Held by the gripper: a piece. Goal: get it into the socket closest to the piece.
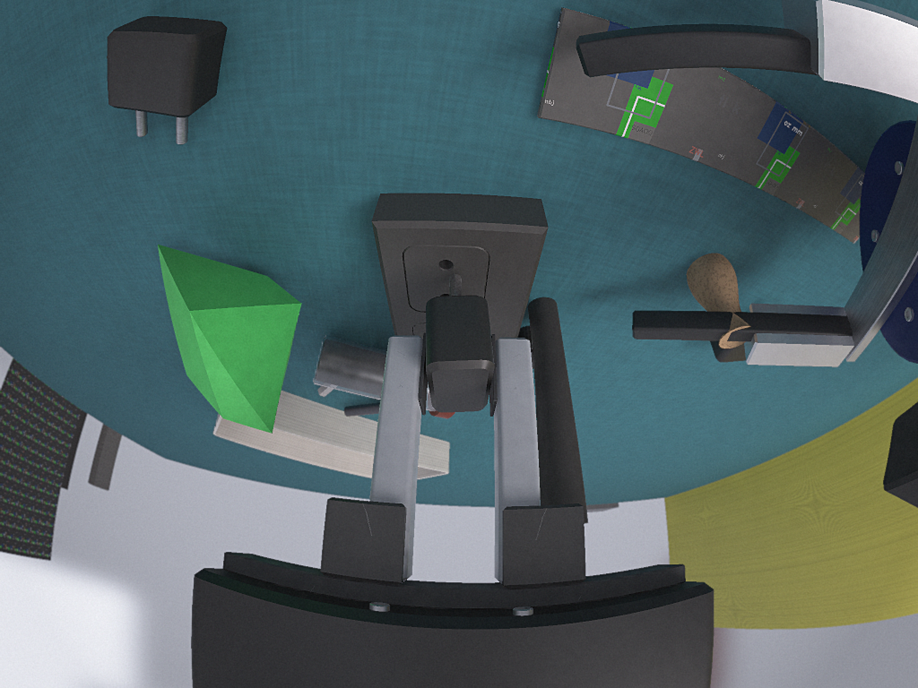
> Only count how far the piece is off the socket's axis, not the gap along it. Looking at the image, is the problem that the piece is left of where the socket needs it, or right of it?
It's right of it.
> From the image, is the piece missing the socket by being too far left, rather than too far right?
No
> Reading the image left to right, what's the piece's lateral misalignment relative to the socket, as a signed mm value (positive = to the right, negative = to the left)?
+3.7 mm
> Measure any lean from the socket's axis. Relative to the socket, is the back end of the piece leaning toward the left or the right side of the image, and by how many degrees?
Toward the right side, 4 degrees
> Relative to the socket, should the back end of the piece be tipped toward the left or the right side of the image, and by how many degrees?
Toward the left side, 4 degrees
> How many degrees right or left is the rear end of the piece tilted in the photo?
4° right.
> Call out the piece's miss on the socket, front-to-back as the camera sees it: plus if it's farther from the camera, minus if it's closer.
+4.7 mm
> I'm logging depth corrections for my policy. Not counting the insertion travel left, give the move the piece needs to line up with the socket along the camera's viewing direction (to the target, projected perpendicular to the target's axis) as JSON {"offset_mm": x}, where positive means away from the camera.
{"offset_mm": -4.7}
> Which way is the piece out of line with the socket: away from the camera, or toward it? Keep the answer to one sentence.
It is out of line away from the camera.
